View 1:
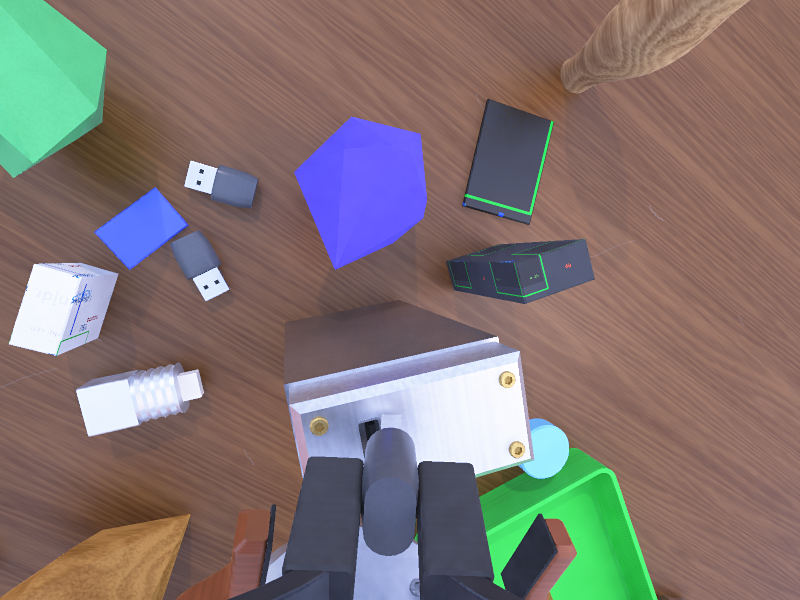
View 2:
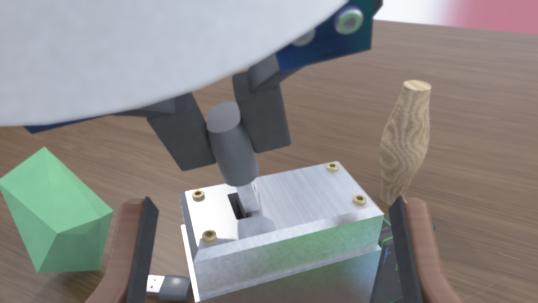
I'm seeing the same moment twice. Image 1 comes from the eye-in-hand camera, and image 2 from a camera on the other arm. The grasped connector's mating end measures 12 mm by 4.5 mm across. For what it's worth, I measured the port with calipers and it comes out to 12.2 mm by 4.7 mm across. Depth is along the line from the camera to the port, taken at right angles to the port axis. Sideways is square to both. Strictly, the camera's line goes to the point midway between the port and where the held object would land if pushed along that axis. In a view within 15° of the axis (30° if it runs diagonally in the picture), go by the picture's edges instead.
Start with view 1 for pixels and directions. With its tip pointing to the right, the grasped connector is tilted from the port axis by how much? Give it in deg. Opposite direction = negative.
13

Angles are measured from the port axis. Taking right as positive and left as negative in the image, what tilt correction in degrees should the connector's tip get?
-13°

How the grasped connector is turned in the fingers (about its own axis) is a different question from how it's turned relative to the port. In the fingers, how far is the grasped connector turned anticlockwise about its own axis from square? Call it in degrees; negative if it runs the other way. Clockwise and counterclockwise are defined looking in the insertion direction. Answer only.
0

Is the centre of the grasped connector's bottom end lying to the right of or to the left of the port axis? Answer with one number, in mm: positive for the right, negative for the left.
4.2

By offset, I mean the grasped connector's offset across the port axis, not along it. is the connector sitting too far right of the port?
yes

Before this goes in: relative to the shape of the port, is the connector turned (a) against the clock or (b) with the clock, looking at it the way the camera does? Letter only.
b

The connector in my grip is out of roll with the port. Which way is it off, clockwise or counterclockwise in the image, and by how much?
Clockwise, by 12°.
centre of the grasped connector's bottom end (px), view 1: (389, 439)
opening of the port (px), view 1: (372, 446)
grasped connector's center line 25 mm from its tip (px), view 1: (389, 501)
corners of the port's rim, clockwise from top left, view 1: (357, 423), (378, 418), (386, 468), (367, 474)
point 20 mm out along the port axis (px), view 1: (391, 487)
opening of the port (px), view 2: (239, 205)
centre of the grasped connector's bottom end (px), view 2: (251, 197)
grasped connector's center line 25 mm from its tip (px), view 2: (228, 131)
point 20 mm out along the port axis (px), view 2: (235, 148)
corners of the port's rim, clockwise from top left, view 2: (226, 194), (241, 191), (252, 216), (236, 220)
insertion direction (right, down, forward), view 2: [0.01, 0.84, 0.54]
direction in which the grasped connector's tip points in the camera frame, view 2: [0.21, 0.77, 0.60]
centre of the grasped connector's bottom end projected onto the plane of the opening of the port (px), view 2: (251, 200)
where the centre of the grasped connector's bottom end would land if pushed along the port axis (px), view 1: (388, 437)

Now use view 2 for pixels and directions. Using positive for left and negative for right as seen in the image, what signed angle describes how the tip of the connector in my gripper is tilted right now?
-12°

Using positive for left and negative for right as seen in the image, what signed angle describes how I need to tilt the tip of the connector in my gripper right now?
12°

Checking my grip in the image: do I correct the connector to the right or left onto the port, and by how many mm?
Left, 3.7 mm

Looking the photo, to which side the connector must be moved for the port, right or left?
Left
